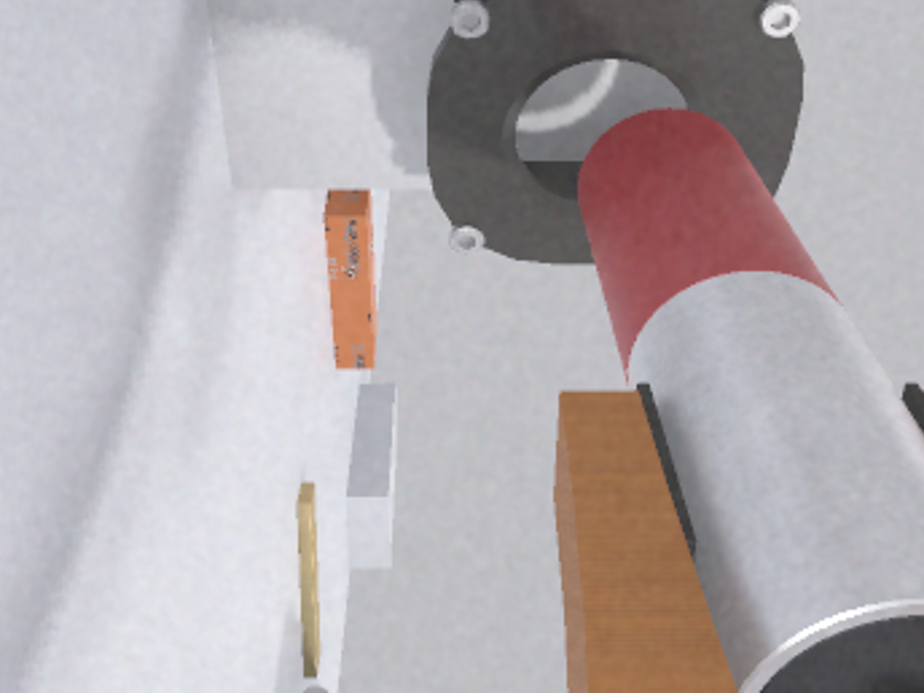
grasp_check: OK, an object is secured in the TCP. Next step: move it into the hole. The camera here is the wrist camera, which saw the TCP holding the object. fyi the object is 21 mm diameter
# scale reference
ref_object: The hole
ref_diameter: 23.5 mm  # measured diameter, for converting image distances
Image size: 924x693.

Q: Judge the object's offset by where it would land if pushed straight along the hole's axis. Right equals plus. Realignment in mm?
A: -5.5 mm

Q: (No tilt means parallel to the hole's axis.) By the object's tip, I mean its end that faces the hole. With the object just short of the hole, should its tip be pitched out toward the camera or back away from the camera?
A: Out toward the camera

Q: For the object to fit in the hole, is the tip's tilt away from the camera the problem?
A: Yes

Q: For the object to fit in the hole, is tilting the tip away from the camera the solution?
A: No

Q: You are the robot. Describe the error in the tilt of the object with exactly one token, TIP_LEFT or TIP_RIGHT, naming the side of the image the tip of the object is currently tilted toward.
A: TIP_LEFT

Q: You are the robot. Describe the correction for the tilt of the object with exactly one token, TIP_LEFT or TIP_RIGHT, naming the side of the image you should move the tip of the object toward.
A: TIP_RIGHT
